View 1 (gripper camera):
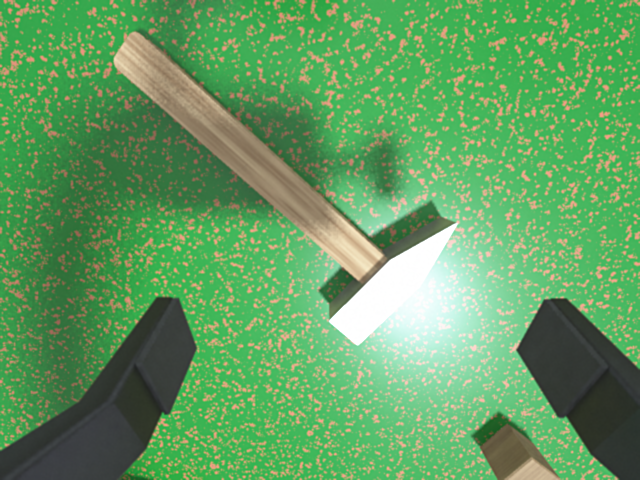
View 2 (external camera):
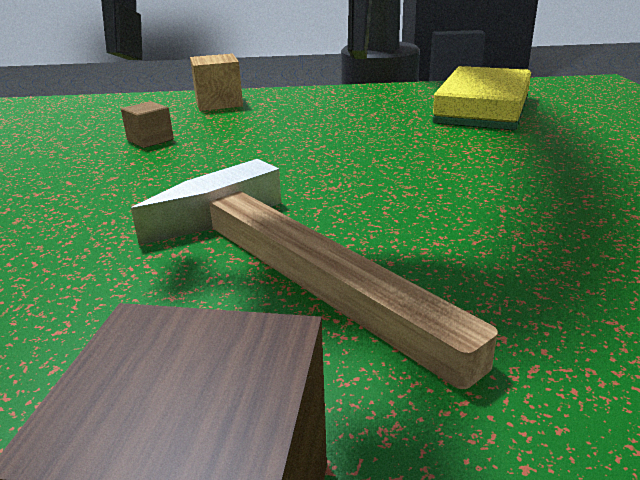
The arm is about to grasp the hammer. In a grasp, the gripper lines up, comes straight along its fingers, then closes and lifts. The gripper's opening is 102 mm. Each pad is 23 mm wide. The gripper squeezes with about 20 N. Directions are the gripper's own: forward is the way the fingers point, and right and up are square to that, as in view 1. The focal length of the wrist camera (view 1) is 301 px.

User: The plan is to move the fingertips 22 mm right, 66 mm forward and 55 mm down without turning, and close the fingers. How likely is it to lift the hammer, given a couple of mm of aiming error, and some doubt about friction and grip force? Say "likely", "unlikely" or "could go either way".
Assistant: likely
